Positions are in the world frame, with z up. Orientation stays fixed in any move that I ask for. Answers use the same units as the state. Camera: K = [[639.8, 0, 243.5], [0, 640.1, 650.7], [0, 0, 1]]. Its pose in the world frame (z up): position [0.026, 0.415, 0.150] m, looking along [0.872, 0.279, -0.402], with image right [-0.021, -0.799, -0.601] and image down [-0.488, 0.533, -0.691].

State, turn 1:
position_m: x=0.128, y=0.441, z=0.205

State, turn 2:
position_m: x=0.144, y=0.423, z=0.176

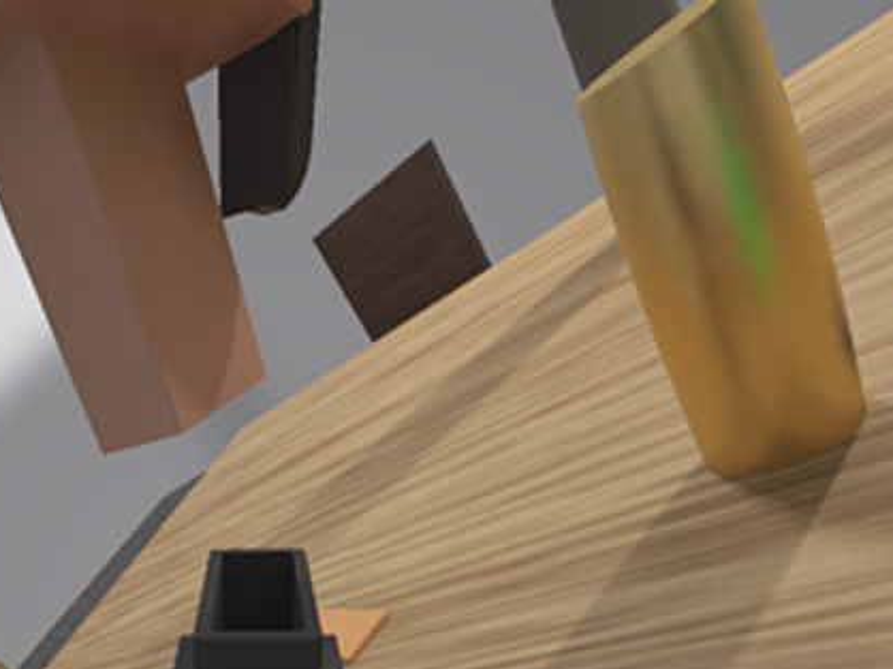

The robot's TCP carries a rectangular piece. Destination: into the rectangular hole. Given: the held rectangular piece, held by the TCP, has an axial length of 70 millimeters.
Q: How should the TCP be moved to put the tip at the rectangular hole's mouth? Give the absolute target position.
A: x=0.139, y=0.433, z=0.144
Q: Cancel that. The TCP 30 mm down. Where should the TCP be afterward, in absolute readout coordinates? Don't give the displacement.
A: x=0.144, y=0.423, z=0.146
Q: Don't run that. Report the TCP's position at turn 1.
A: x=0.128, y=0.441, z=0.205
